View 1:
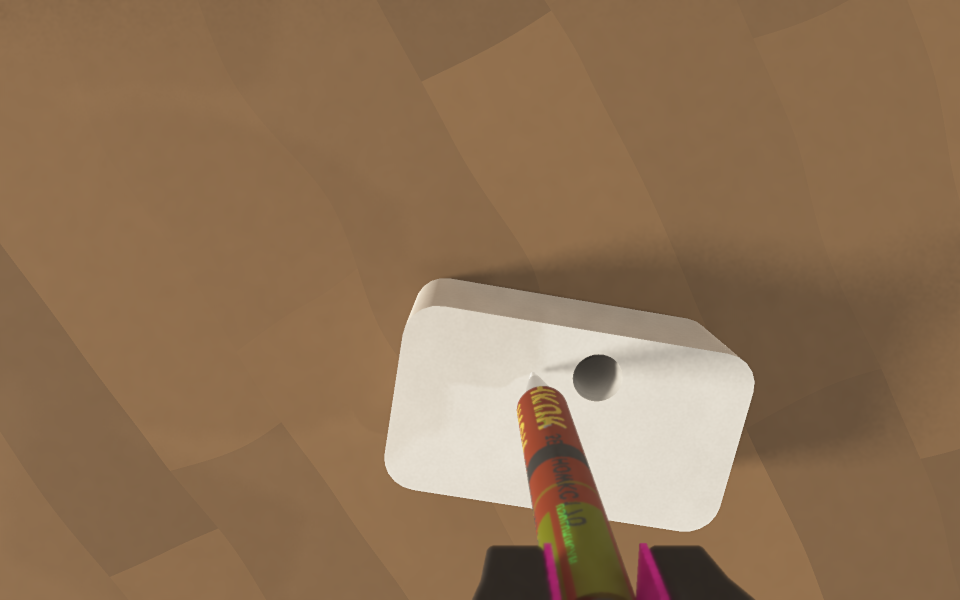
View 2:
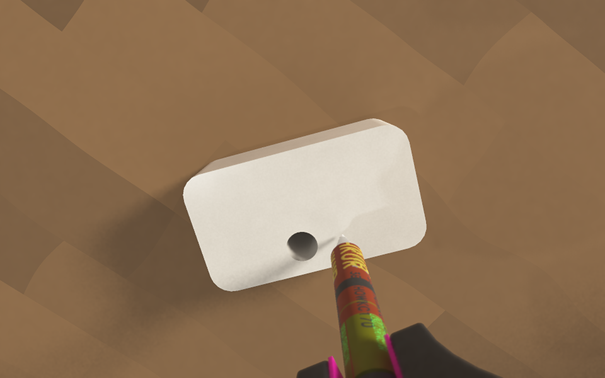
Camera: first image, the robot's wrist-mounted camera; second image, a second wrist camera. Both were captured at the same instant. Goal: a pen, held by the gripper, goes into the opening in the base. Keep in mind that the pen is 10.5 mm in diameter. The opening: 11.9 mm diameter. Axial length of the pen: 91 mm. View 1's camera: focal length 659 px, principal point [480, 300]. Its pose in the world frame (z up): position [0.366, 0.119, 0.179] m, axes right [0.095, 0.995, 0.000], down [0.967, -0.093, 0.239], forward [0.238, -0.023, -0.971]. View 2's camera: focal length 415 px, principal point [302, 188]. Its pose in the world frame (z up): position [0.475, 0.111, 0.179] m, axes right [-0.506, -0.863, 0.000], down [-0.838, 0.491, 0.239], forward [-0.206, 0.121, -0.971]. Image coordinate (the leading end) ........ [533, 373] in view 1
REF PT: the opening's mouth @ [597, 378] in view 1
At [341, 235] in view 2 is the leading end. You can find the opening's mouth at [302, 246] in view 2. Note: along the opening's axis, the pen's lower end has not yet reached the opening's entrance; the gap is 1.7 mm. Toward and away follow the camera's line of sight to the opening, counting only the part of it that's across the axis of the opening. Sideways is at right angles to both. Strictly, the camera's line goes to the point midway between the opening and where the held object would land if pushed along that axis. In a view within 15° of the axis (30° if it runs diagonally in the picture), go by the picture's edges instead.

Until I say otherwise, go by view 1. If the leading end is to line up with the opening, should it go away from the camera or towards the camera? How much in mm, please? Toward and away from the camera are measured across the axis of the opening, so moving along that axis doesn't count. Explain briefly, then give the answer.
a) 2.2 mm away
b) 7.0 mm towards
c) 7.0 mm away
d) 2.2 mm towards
View 1: leading end at [533, 373], opening at [597, 378]
View 2: leading end at [341, 235], opening at [302, 246]
Let g be the gap along the axis, d the offset away from view 1's camera, and s the offset to the right in view 1
s ≈ -14.0 mm
In view 1 it looks -7.2 mm out along the axis: 0.39 g + 0.92 d + 0.1 s = -7.2
In view 2 it looks -4.1 mm out along the axis: 0.37 g - 0.65 d + 0.66 s = -4.1
Solving: g = 1.6 mm, d = -7.0 mm
So: c
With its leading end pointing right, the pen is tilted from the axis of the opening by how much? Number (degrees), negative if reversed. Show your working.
Leading end at [533, 373]
50 mm back along its center line: [561, 484]
If it were straight, that would be at [557, 481]
The difference has a component of 2.9 px right
At about 6.19 px/mm, that's 2.9 / 6.19 = 0.5 mm
Its rear end leans asin(0.5 / 50) = 1° that way, so its leading end points left
So: -1
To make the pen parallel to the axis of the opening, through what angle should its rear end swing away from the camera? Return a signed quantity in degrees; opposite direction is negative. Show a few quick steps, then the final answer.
If it were straight, the pen would be seen about 21° from end-on
It's seen about 21° from end-on
Its rear end leans 21 - 21 = 0°
So: 0
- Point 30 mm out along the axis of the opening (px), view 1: [624, 432]
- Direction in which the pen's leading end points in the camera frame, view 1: [-0.01, -0.25, 0.97]
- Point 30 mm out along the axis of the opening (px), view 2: [302, 282]
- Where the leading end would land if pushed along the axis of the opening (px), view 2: [341, 234]
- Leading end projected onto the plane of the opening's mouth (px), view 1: [532, 371]
